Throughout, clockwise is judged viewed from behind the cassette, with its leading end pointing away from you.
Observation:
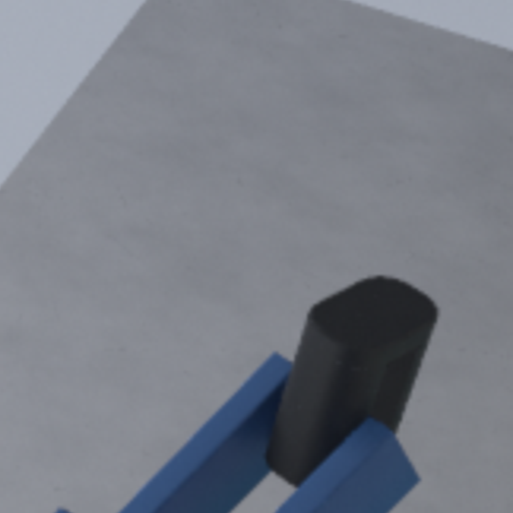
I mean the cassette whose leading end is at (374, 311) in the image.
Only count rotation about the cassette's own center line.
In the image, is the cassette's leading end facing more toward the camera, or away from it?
toward

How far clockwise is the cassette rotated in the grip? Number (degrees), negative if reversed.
+7
